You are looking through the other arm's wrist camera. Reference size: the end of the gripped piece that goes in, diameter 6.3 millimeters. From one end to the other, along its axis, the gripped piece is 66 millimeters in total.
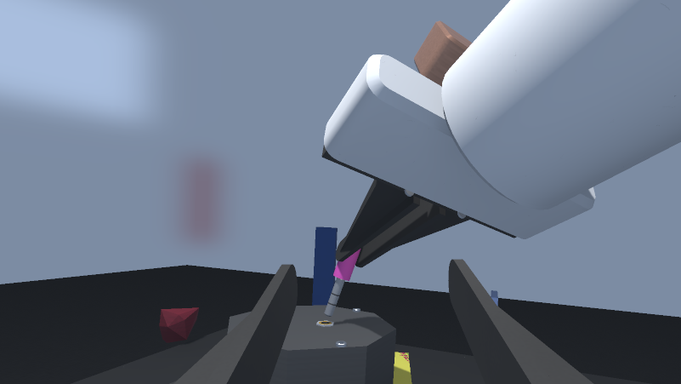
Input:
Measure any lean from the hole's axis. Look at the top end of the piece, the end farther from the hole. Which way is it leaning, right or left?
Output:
Right
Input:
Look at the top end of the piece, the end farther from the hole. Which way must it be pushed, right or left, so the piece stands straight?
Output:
Left
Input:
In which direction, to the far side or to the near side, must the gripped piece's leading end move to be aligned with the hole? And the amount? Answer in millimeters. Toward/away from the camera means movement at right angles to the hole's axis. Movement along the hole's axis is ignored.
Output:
Unclear from this view: probably between 7.0 mm to the near side and 6.0 mm to the far side. A closer look or another angle would help.
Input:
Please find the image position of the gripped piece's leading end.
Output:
(327, 315)
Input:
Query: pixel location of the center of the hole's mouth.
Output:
(325, 322)
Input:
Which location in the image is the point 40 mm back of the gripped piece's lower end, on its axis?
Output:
(345, 265)
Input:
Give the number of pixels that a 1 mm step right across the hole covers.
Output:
1.3
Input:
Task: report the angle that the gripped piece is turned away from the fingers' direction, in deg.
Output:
56 degrees
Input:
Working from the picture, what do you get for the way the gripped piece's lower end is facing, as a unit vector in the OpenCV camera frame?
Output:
[-0.34, 0.94, 0.05]
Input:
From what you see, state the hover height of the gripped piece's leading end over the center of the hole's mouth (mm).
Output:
6.0 mm
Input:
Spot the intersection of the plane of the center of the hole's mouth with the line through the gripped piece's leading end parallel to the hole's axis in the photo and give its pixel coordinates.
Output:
(327, 323)
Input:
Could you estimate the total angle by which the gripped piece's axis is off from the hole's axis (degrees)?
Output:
17 degrees
